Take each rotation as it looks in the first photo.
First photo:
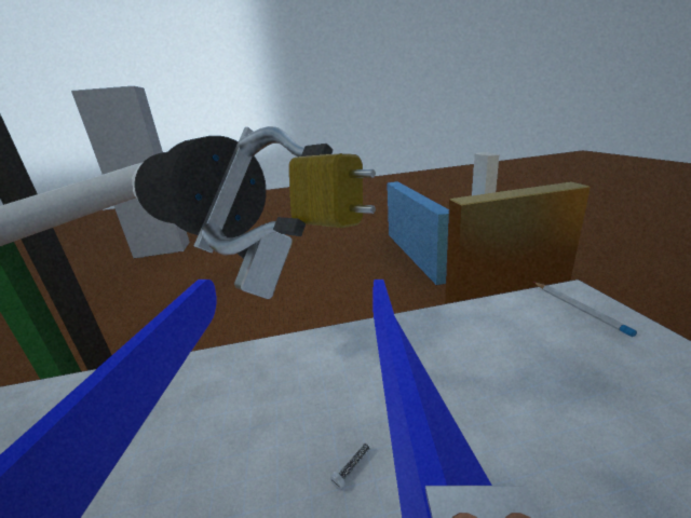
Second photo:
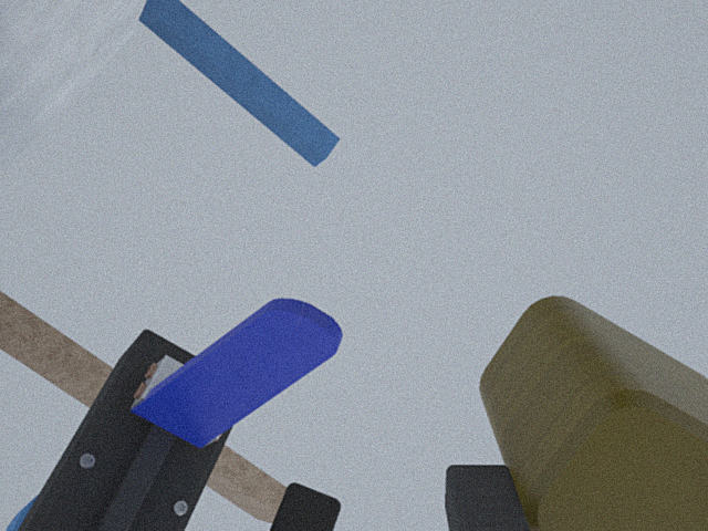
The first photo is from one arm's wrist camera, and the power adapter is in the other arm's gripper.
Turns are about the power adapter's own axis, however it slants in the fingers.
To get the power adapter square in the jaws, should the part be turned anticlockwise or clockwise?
clockwise

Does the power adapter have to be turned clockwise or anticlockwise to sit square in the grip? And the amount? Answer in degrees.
30.6° clockwise
